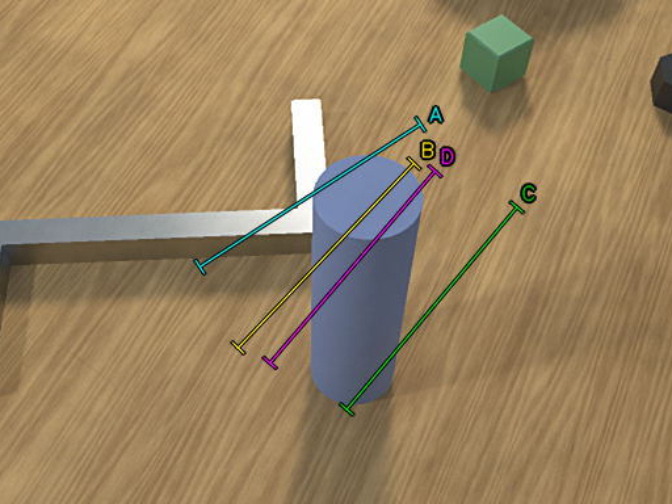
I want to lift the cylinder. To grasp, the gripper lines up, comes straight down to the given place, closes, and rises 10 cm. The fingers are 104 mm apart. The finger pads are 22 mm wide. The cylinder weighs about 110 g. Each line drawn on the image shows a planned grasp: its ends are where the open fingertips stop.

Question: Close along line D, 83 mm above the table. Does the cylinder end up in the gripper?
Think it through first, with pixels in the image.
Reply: Open fingertips: (269, 363) and (434, 171)
Way in: clear.
The fingers overlap it by 31 mm from their tips.
Width at the pads: 36 mm
Once gripped, the pads press on it head-on.
Weight: about 110 g
Center of mass: (358, 293), 1 mm horizontally from the middle of where it's gripped
The pads can hold that.
Answer: Yes
